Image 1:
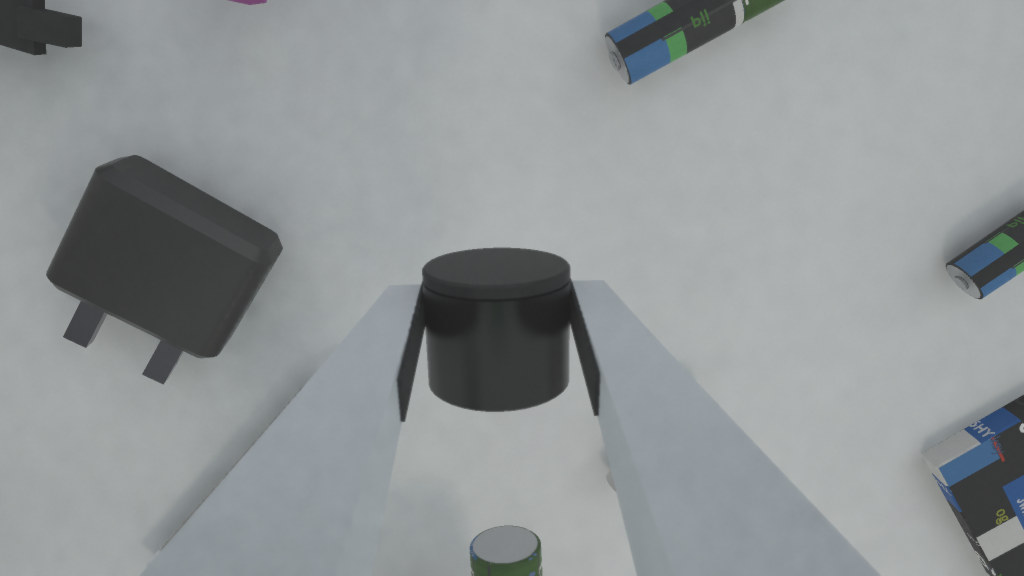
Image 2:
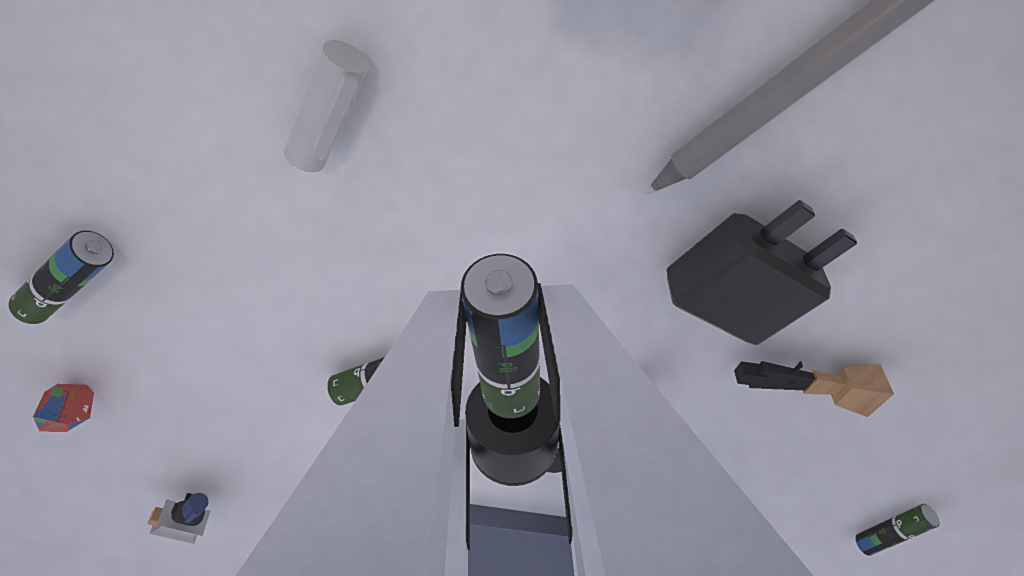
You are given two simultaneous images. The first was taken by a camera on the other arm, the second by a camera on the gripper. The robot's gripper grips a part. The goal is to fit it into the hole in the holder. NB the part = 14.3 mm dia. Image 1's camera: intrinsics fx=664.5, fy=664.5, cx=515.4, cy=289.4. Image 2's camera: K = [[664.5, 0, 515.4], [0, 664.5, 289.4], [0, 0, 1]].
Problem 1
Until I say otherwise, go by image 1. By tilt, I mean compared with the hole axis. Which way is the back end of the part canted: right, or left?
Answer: It's canted right.
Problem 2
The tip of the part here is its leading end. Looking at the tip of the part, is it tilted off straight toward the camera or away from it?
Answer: Away
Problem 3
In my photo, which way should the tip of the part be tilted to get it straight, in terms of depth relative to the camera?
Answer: Toward the camera
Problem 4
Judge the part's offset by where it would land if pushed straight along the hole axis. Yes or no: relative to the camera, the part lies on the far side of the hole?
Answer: No
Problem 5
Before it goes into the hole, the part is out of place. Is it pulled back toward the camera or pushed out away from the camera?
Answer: Pulled back
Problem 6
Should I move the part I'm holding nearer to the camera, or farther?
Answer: I should move it farther.
